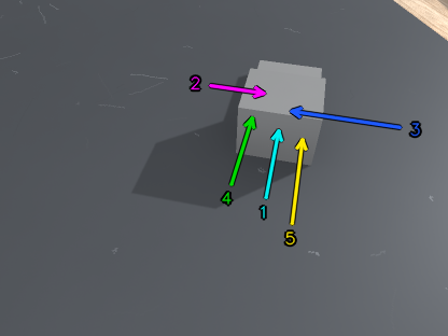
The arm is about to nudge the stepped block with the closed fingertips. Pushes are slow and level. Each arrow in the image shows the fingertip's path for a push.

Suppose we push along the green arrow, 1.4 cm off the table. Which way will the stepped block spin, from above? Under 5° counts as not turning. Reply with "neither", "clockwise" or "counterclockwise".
clockwise
